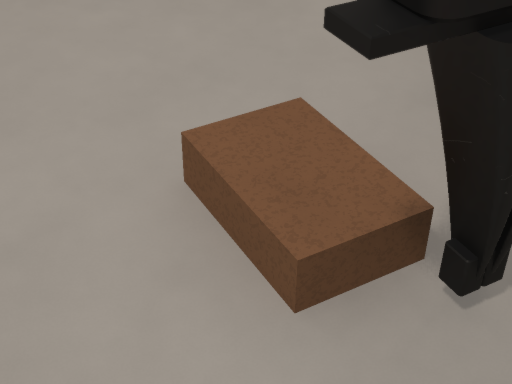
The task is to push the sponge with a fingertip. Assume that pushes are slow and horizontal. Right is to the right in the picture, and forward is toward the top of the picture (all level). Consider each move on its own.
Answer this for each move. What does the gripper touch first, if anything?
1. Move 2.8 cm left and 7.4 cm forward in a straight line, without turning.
The sponge
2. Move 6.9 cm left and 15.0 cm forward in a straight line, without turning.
The sponge
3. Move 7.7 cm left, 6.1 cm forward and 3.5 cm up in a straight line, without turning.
The sponge
